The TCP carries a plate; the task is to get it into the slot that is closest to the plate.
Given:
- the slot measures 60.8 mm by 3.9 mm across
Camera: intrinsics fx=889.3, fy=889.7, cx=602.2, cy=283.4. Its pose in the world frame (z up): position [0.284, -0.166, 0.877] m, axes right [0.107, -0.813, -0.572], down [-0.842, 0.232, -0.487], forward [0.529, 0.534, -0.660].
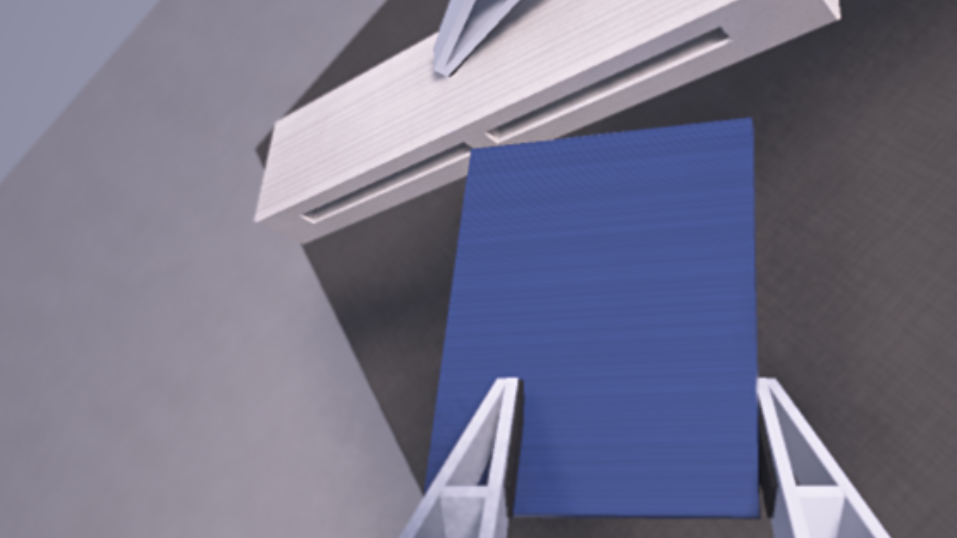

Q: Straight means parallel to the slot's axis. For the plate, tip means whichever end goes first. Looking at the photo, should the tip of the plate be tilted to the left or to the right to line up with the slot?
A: To the left.
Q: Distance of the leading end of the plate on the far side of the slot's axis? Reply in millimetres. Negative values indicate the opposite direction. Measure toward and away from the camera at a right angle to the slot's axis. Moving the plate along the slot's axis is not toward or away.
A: 2.8
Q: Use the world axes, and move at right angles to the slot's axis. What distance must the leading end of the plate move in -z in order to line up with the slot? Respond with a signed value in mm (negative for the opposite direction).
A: -3.5
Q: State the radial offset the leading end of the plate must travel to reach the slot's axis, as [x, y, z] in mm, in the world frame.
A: [-0.5, 0.2, 3.5]
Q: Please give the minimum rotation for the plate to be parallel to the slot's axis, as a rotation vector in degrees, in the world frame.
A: [0, 0, 2]
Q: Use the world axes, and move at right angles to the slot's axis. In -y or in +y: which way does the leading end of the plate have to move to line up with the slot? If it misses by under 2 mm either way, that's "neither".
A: neither
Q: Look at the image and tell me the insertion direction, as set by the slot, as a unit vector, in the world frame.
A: [0.99, 0.00, 0.14]
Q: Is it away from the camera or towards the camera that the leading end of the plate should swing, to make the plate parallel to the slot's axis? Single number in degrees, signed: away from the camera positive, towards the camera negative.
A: 1
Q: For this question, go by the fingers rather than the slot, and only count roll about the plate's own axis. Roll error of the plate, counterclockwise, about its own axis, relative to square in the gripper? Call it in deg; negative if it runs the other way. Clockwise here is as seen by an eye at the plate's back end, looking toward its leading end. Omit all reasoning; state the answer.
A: 15
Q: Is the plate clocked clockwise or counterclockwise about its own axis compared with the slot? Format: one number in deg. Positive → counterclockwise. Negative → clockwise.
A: -21
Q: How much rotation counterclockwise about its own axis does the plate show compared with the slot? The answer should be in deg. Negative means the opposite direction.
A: -21
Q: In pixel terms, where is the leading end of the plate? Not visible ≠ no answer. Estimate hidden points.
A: [607, 137]
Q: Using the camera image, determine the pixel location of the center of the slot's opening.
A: [597, 90]
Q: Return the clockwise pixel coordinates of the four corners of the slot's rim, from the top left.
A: [485, 133], [719, 28], [729, 40], [497, 141]
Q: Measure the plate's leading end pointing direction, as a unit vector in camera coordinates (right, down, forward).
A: [0.05, -0.91, 0.41]
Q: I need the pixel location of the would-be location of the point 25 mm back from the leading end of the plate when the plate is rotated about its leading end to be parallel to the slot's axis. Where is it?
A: [604, 243]
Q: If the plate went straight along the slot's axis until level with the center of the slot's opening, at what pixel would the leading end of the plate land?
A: [608, 98]
